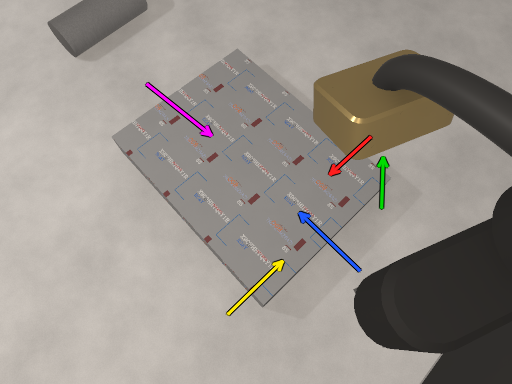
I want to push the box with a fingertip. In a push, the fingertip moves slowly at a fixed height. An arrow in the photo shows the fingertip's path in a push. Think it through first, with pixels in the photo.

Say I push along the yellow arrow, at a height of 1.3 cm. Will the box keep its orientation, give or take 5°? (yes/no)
Center of mass: [248, 164]
Path: [228, 313] to [282, 261]
Looking along the push, its line passes 8.8 cm right of the center of mass.
Pushing on the right turns it counterclockwise.
Answer: no
